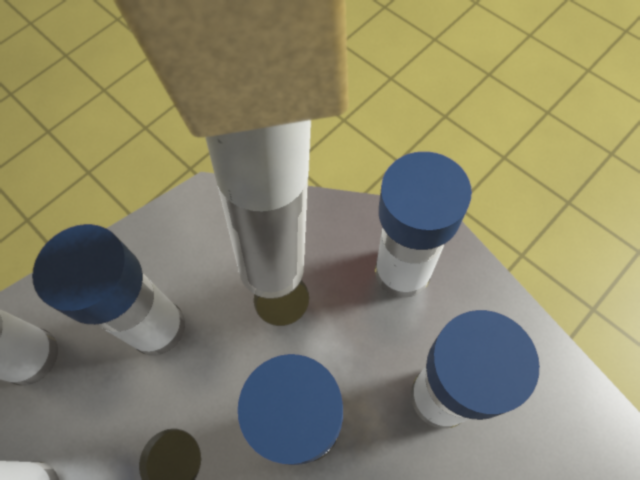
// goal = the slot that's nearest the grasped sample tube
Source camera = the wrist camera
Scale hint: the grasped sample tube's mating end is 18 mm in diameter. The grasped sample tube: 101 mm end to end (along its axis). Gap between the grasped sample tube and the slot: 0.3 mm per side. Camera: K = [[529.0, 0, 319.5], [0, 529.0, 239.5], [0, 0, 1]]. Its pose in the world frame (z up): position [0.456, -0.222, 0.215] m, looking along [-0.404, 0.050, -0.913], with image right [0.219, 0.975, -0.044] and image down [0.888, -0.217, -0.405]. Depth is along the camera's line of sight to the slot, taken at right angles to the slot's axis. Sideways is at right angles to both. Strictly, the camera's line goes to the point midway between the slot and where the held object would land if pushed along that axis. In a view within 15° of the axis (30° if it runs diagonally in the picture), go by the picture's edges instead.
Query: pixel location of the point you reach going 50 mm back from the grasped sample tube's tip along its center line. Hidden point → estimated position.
(261, 170)

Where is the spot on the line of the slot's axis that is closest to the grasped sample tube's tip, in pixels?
(269, 265)

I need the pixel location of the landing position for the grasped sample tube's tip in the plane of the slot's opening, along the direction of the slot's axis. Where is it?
(283, 301)

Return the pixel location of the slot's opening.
(281, 298)

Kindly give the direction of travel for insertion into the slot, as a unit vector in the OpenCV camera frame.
[0.04, 0.40, 0.91]

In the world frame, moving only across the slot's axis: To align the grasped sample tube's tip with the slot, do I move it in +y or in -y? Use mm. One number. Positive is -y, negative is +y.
0

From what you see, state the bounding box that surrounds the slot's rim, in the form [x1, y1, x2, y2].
[253, 272, 309, 325]

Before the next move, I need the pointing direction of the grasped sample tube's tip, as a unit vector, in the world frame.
[0.01, -0.09, -1.00]

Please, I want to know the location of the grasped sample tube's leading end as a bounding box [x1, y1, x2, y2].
[242, 242, 300, 296]

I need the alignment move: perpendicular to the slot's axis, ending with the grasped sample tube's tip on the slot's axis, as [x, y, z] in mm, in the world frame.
[-1.0, -0.4, 0.0]

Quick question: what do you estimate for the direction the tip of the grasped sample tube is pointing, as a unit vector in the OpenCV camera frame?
[-0.05, 0.43, 0.90]

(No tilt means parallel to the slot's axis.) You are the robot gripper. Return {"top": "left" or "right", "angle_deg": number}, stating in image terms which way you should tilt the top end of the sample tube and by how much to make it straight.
{"top": "left", "angle_deg": 5.4}

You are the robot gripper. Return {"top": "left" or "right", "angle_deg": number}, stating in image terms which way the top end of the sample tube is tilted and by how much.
{"top": "right", "angle_deg": 5.4}

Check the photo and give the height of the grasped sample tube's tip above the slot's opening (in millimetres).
30 mm

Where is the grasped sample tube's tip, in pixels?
(271, 268)

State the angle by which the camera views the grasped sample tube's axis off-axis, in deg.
22.6 degrees

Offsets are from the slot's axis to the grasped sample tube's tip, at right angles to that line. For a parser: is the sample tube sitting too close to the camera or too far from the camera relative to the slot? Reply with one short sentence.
It is too close to the camera.
